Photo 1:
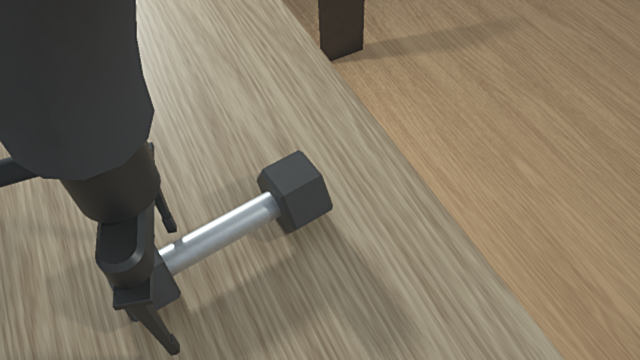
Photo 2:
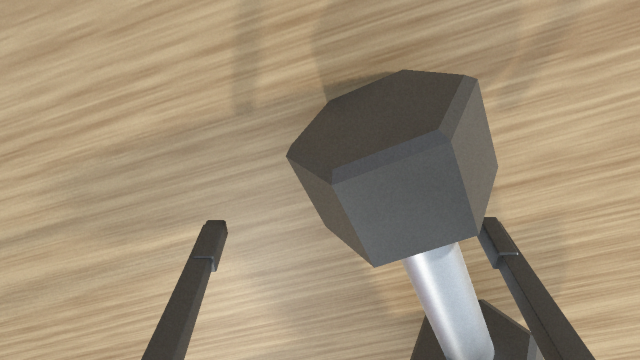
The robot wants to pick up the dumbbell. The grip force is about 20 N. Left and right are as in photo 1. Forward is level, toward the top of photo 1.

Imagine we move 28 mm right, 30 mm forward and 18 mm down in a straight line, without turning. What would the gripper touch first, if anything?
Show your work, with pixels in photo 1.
Path of the gripper's tip: (173, 285) to (218, 260)
Height above the table: 33 mm to 15 mm
Nothing is in the way.
Answer: Nothing
